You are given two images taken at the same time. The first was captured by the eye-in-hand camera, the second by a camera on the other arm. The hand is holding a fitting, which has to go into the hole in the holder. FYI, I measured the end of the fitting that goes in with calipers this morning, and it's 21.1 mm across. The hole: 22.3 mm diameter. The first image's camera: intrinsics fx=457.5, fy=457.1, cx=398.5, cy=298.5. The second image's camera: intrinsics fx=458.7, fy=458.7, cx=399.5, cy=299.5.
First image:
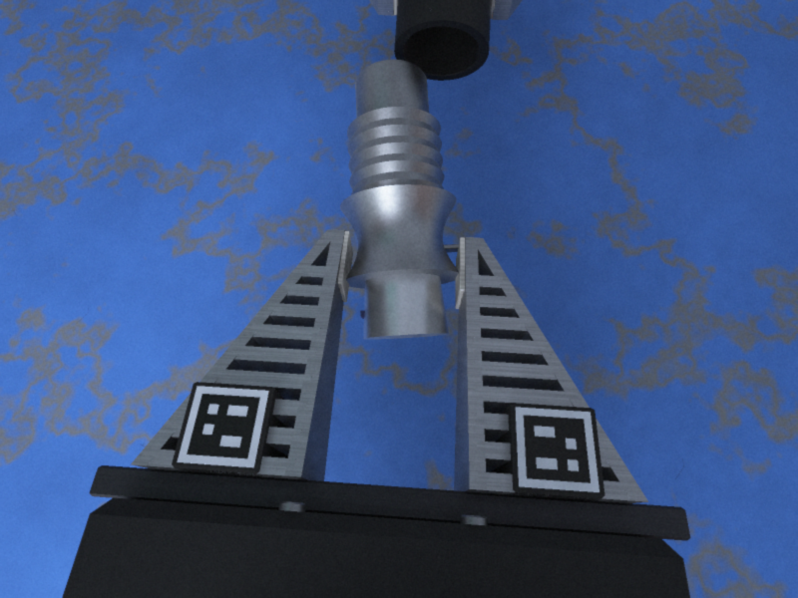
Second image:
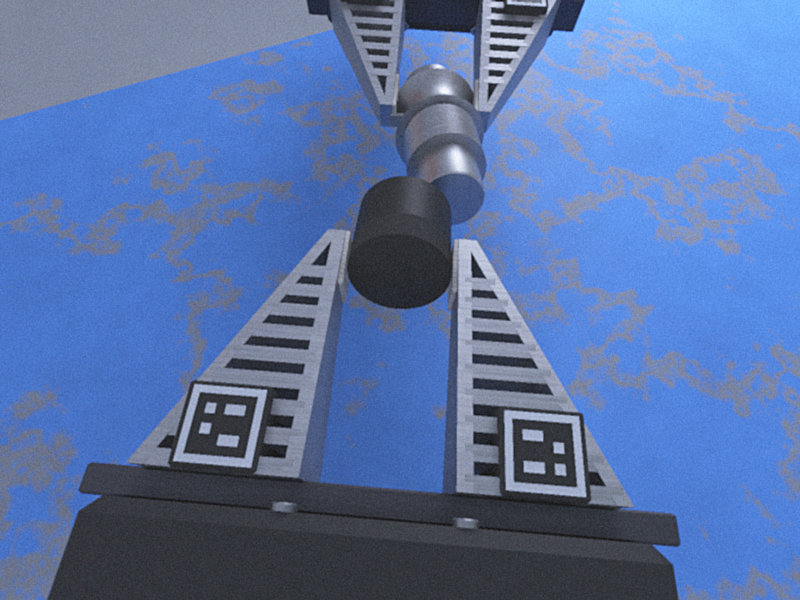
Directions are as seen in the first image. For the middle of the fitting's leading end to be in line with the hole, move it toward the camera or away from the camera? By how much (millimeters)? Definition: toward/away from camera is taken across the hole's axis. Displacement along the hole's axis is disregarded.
toward, 0.3 mm
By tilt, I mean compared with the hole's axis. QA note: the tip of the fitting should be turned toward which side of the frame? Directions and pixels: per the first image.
Right
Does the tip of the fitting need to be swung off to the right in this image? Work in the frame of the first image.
Yes.
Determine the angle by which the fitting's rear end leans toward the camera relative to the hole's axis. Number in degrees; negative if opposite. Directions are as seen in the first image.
1
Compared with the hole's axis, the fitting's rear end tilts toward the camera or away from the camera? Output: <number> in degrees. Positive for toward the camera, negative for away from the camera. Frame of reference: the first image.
1
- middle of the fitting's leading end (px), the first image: (390, 81)
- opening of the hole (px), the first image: (441, 53)
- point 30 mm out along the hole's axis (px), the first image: (435, 150)
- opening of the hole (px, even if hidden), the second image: (405, 215)
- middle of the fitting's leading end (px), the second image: (452, 200)
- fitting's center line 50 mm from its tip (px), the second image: (436, 122)
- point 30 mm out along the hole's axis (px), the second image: (410, 162)
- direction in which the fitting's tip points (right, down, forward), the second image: [0.05, 0.75, -0.66]
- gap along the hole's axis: 9.5 mm
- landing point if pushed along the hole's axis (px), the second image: (452, 219)
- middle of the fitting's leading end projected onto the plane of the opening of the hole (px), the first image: (392, 51)
